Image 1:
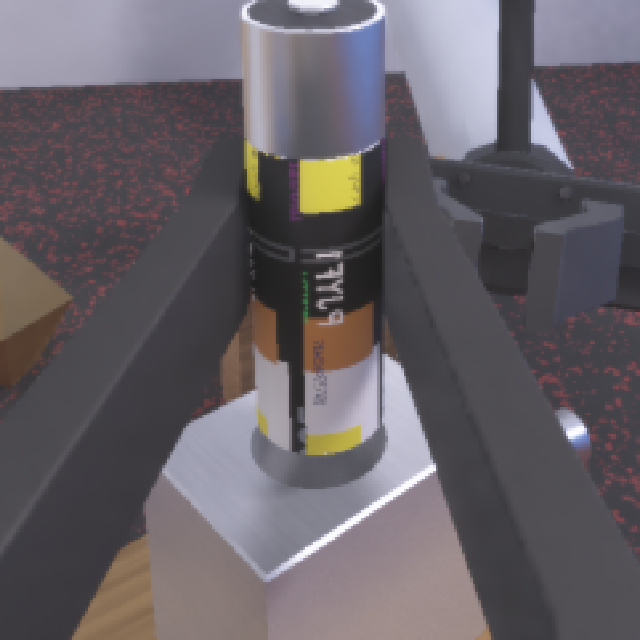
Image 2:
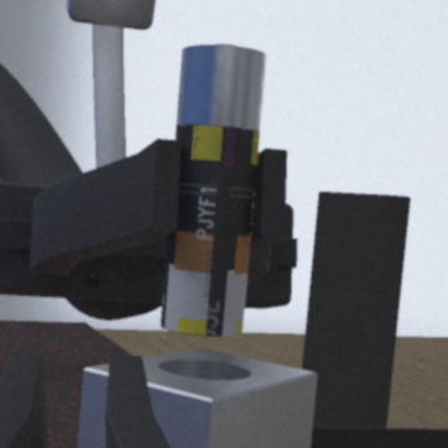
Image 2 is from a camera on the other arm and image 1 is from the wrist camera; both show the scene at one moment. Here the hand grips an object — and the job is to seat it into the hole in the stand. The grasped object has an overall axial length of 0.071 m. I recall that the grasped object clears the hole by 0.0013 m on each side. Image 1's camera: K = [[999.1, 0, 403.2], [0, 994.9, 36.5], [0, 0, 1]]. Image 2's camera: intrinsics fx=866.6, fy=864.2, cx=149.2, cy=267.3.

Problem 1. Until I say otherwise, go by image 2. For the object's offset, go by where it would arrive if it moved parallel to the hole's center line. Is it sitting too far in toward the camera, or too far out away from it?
Too far out away from it
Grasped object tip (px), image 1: [320, 412]
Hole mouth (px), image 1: [319, 439]
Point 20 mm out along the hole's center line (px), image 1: [317, 340]
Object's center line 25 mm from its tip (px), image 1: [318, 280]
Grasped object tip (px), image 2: [200, 330]
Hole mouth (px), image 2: [204, 369]
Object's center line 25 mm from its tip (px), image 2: [209, 232]
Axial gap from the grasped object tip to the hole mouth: 9.2 mm
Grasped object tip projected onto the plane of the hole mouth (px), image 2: [198, 365]
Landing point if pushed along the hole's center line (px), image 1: [321, 457]
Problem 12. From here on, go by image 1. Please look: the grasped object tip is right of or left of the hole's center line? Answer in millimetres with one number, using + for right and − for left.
0.3
